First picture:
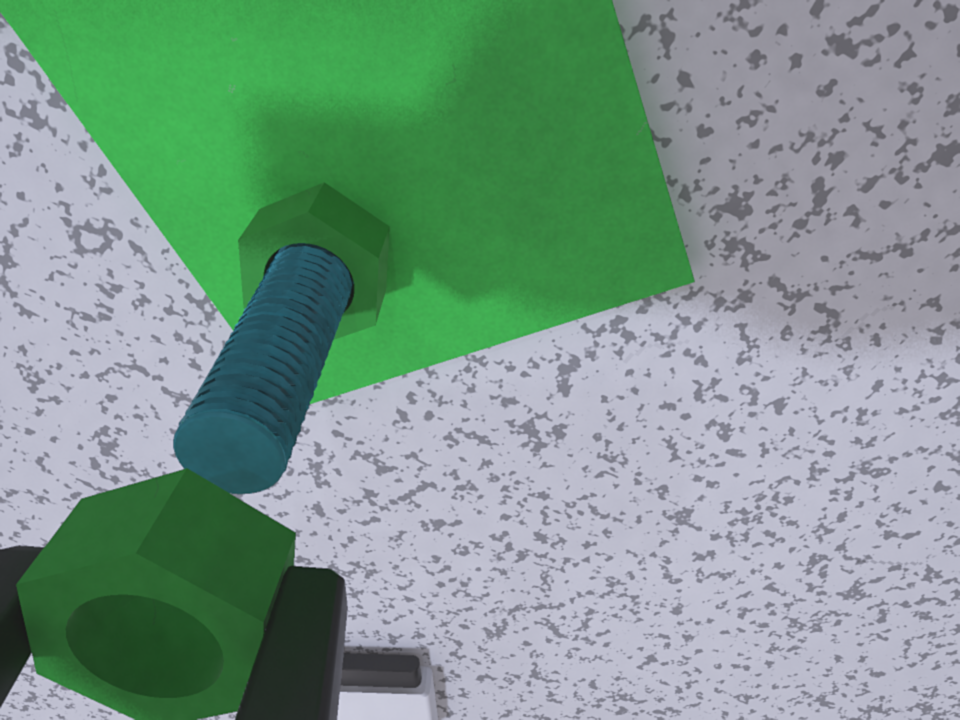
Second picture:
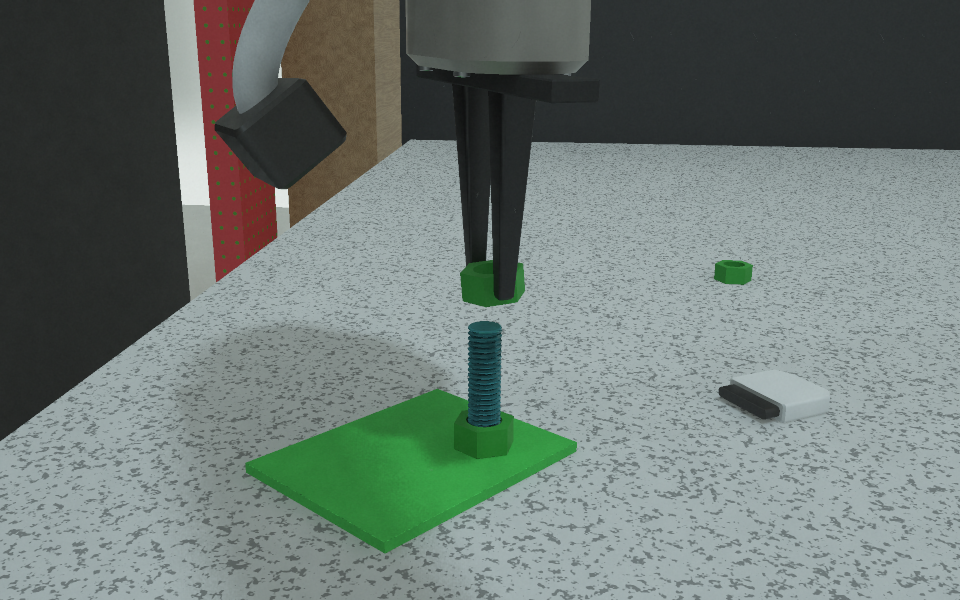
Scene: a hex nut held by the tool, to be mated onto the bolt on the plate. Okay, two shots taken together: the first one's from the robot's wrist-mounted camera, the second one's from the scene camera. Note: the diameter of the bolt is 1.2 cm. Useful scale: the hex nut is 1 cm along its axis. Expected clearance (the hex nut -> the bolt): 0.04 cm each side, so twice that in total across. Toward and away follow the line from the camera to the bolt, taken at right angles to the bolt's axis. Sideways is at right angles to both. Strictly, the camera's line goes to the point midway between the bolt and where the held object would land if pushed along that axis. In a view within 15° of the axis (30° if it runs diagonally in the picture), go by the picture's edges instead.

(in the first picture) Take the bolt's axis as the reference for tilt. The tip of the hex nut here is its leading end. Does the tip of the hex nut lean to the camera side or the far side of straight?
It leans to the far side, by 4.7°.

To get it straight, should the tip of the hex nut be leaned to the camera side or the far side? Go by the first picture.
Lean it 4.7° to the camera side.

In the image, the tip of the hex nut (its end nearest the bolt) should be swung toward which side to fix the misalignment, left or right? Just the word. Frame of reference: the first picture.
left

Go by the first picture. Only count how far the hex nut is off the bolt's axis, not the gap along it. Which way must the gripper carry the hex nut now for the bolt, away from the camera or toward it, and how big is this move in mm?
Toward the camera, 2.9 mm.
